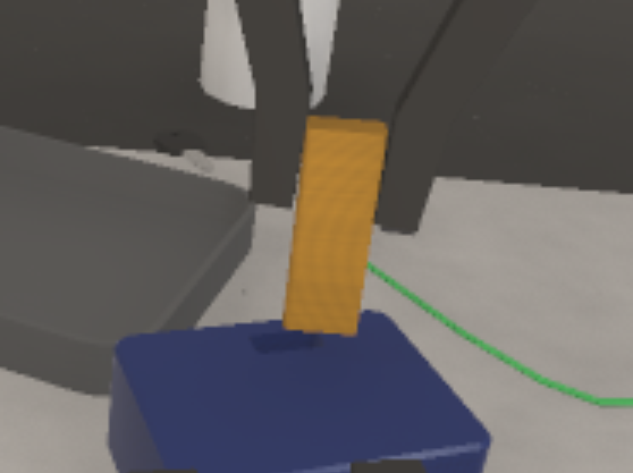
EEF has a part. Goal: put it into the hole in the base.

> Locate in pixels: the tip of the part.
(319, 323)

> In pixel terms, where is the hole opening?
(287, 341)

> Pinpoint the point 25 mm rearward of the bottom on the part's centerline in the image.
(331, 233)

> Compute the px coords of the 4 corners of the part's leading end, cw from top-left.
(282, 312), (354, 318), (356, 335), (282, 329)

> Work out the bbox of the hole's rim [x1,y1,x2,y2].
[246, 328, 327, 354]

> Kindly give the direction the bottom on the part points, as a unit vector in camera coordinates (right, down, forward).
[-0.06, 0.88, 0.47]

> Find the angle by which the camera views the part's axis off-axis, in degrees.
56.2

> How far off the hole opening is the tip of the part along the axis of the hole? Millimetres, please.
8 mm

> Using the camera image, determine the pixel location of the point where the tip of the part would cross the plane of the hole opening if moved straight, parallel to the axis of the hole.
(314, 352)

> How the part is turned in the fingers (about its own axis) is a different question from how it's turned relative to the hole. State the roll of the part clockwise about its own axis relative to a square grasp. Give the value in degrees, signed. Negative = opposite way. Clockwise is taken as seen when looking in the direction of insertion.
-6.3

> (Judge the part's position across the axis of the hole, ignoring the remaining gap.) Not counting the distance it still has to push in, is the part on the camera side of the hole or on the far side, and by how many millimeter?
On the camera side, 3 mm.

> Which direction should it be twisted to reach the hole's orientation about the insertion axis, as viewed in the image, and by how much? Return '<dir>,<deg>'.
counterclockwise,22.2
